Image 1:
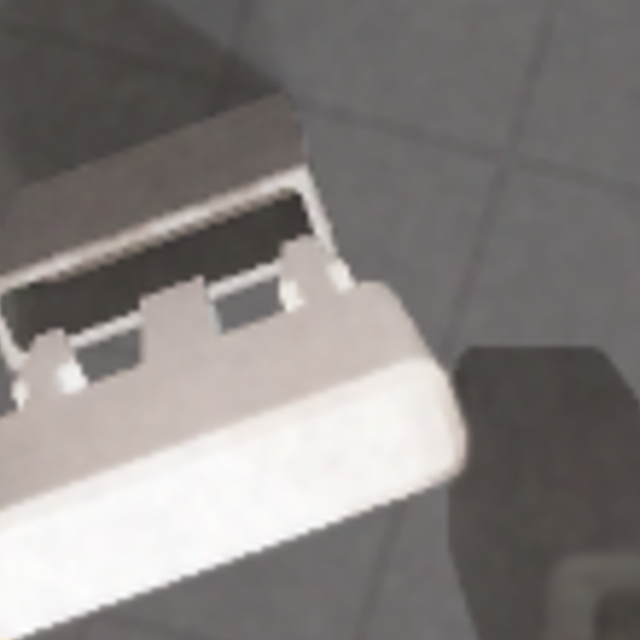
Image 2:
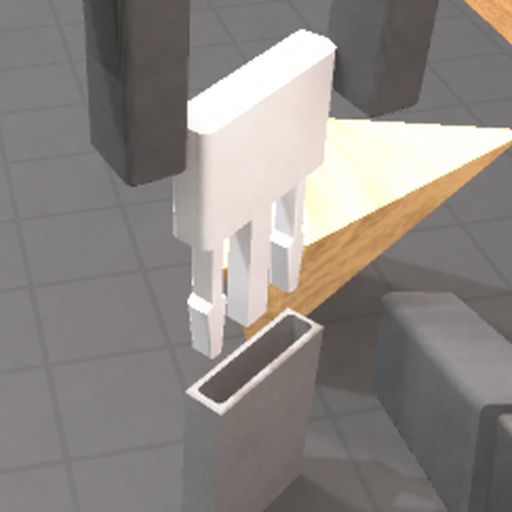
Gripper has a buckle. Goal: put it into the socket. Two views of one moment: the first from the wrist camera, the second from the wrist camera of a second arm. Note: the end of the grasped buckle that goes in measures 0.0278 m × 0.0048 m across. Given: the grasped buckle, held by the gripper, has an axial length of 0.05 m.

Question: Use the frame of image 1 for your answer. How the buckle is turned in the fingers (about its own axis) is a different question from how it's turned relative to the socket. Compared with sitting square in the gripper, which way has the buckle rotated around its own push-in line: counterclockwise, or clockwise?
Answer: It has rotated counterclockwise, by 21 degrees.
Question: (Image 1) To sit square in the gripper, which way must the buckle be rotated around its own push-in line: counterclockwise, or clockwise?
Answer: It must be rotated clockwise, by 21 degrees.
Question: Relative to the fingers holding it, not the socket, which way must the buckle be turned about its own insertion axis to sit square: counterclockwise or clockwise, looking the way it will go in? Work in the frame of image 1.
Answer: Clockwise
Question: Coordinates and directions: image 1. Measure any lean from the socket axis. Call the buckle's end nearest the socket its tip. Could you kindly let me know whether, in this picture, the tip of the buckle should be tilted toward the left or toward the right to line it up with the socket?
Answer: The tip should be tilted toward the right.
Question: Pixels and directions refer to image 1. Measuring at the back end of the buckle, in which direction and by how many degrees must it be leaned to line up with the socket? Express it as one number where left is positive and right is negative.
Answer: +3°
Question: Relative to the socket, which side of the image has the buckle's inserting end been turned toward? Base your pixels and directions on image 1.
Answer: Left
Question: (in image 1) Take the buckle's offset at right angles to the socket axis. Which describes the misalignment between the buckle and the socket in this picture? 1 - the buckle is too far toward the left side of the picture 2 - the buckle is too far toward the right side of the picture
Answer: 2
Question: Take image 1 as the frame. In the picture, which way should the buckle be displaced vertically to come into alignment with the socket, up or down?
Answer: Up
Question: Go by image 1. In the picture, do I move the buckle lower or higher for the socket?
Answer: Move it higher in the picture.
